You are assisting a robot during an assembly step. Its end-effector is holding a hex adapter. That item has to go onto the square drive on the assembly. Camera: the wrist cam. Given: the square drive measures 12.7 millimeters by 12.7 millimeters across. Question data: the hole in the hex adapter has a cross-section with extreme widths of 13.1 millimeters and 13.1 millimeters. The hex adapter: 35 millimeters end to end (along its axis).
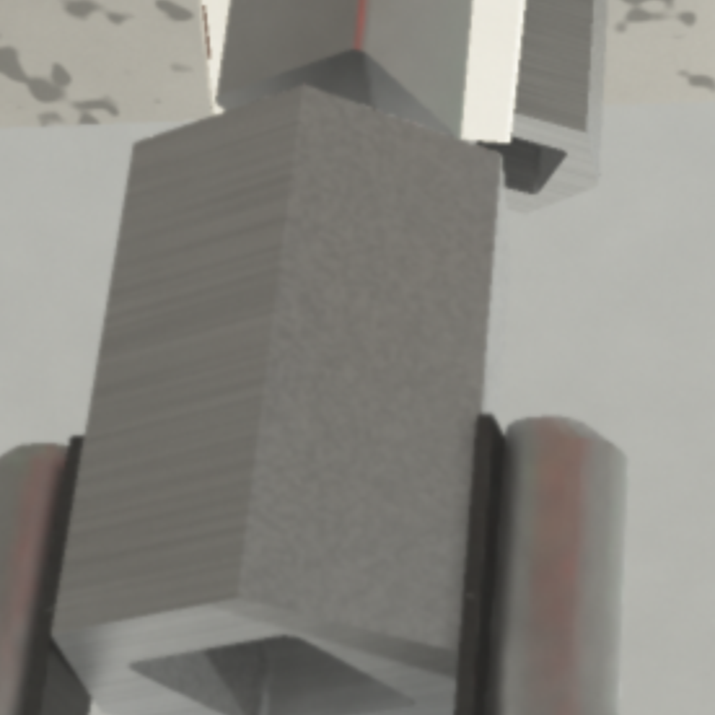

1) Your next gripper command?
It's lined up and straight, so slide it straight on.
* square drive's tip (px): (339, 121)
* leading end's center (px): (329, 202)
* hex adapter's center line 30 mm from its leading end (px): (281, 615)
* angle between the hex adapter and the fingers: 0 degrees
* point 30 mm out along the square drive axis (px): (293, 517)
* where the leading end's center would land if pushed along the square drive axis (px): (339, 121)
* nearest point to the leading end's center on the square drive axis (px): (329, 203)
